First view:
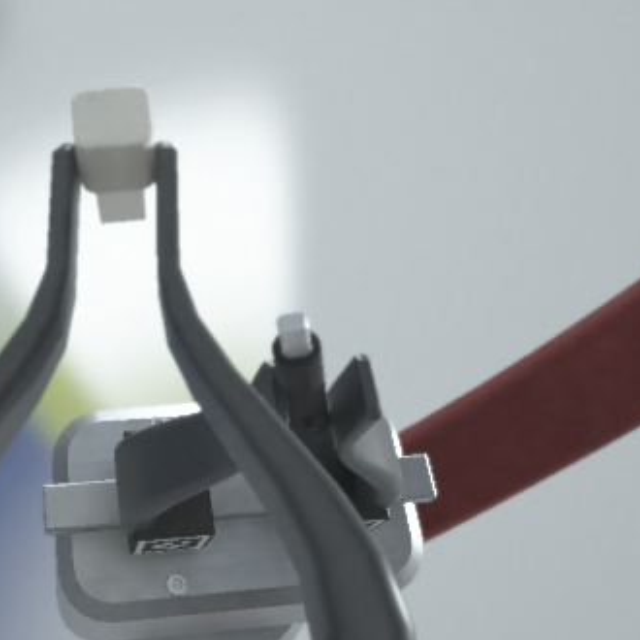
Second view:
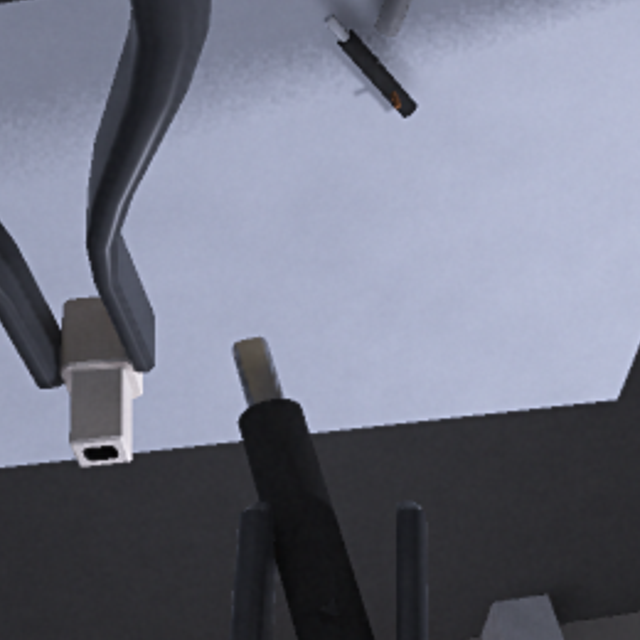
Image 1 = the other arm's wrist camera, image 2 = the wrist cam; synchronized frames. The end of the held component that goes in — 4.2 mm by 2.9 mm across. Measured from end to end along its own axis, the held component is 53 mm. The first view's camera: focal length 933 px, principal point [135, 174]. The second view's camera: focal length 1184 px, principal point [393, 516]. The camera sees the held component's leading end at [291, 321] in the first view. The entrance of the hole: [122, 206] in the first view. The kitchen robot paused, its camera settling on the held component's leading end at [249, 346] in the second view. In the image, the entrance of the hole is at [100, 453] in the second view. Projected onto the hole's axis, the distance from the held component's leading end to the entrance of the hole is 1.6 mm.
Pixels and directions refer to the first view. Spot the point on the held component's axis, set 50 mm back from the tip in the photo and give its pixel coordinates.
[308, 416]

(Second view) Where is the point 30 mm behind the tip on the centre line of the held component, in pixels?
[312, 558]

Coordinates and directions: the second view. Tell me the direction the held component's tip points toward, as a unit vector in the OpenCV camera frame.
[-0.28, -0.81, 0.52]

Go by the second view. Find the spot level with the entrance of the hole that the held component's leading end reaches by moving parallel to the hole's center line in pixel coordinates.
[248, 335]

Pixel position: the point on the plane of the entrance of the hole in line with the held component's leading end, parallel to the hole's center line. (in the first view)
[292, 317]

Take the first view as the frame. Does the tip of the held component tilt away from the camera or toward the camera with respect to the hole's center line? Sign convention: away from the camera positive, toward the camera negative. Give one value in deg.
-1.7

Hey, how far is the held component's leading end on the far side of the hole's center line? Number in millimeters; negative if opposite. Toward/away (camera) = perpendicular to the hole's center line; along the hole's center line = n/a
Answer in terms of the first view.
-15.6

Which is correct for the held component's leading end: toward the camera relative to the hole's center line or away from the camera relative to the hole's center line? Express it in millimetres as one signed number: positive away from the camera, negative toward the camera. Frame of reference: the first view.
-15.6

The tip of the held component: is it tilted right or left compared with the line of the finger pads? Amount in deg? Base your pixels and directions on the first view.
Left, 16.1°

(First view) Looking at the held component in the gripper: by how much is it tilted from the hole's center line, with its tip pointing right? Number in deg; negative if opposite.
-9.3

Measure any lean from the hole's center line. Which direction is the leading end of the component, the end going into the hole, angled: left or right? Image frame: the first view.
left

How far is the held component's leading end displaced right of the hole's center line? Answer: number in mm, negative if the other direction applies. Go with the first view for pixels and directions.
24.7

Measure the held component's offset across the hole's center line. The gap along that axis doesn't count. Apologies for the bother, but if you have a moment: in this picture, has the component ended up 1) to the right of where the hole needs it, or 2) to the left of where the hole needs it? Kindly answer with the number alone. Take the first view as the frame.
1

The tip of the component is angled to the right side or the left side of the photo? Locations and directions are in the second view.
It is angled to the left side.
